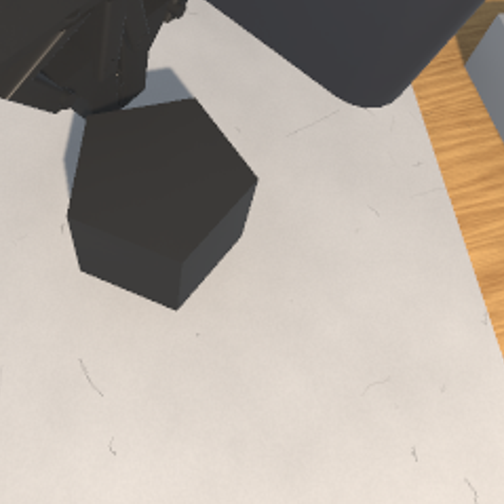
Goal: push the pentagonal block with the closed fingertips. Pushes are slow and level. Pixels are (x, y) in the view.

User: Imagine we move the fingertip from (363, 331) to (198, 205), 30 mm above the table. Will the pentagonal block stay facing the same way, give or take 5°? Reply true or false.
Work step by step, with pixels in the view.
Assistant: In the view, it goes mostly left.
The center of mass is at (157, 202). Projected to the push's height, it's at (158, 179).
The push's line passes through the center of mass.
Pushing left, through the center of mass, slides it with almost no turn.
Answer: true
